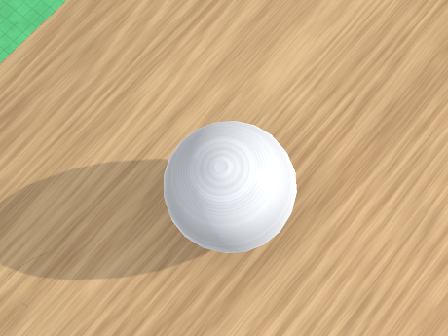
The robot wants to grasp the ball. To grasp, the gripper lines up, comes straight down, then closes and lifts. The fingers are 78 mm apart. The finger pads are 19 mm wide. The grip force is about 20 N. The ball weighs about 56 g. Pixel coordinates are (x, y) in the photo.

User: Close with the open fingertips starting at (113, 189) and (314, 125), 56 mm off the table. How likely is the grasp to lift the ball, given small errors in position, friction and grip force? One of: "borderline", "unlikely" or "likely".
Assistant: unlikely
